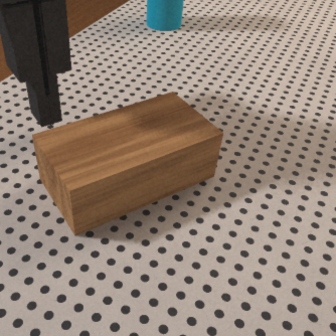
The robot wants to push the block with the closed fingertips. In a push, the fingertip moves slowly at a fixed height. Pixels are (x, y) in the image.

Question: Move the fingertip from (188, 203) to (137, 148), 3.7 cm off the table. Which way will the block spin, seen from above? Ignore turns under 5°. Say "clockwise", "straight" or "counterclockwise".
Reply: straight
